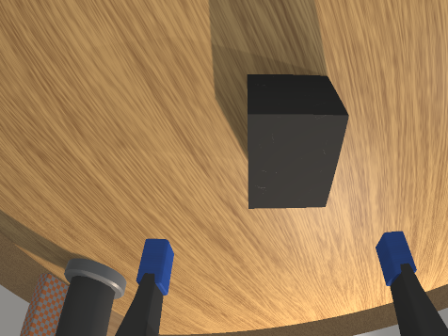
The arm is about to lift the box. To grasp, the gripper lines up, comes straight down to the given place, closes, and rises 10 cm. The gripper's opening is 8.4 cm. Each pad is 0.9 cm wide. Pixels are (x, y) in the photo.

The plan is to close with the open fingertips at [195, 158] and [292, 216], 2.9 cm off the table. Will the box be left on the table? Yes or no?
Yes
